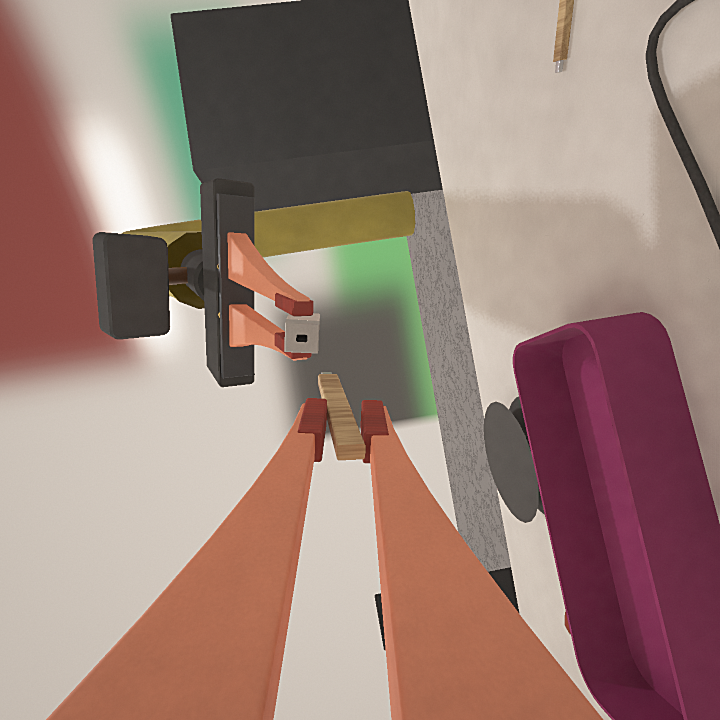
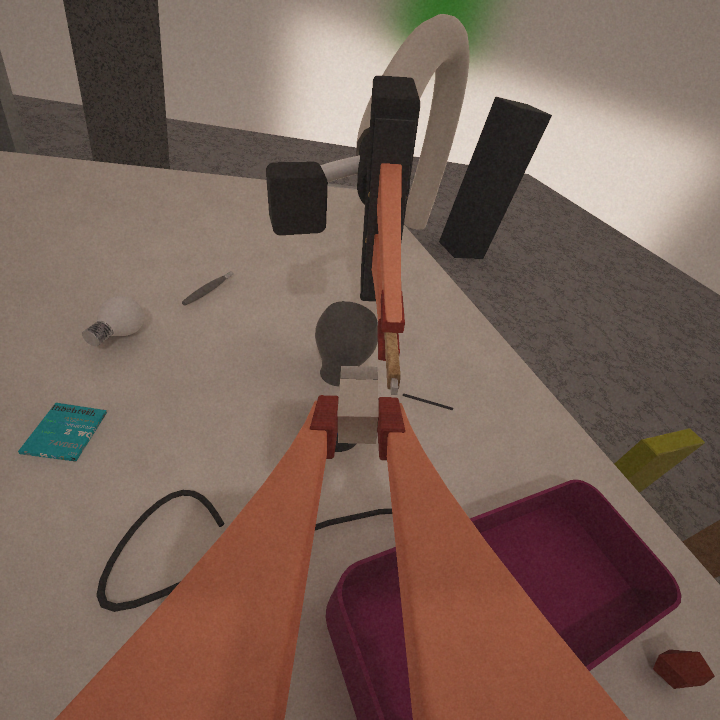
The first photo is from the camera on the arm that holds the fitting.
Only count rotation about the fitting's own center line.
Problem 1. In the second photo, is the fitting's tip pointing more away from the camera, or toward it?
toward
